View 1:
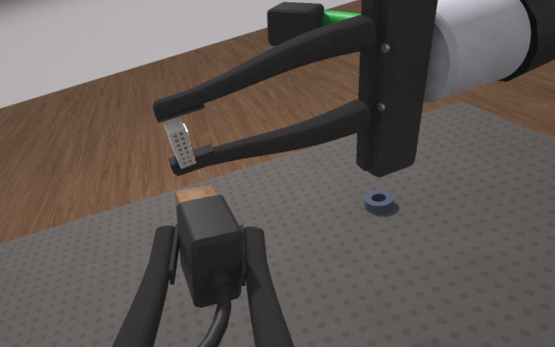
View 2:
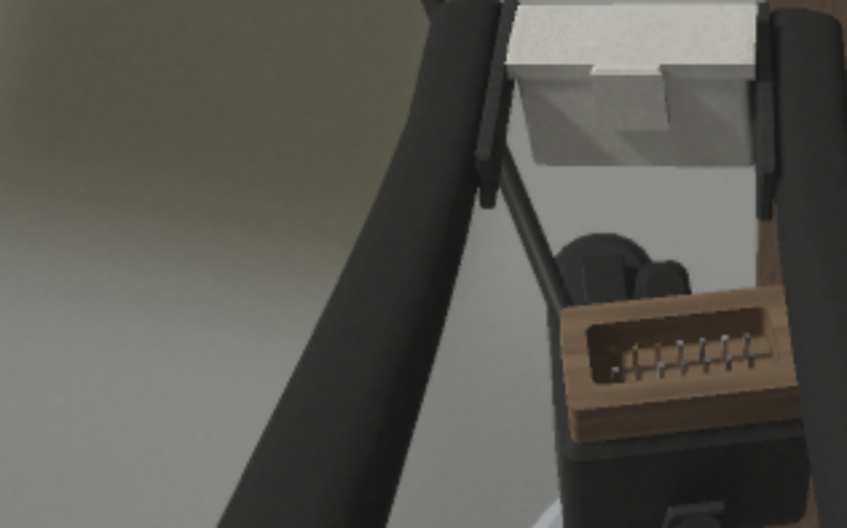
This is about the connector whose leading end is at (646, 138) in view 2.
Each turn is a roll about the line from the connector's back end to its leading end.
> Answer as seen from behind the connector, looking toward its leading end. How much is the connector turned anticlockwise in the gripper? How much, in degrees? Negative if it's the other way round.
-3.0
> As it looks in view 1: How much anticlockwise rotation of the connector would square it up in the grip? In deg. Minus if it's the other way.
-3.0
